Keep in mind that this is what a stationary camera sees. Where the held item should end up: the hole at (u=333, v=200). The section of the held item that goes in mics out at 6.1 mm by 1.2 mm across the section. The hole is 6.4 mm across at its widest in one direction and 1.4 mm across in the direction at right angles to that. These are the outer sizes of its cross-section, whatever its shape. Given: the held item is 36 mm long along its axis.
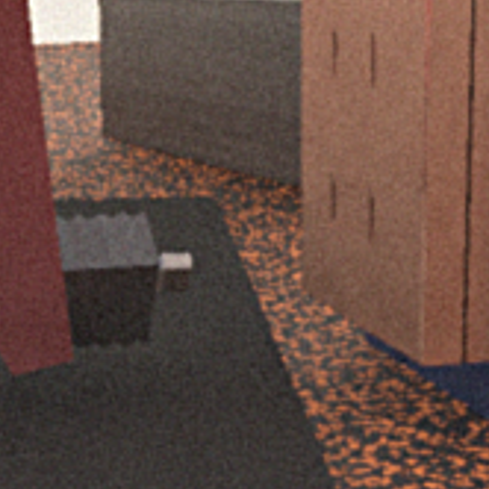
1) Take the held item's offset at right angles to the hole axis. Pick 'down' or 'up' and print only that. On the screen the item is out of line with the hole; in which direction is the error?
down
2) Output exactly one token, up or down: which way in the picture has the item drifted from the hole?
down
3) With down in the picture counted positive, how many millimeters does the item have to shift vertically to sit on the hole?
-7.8 mm
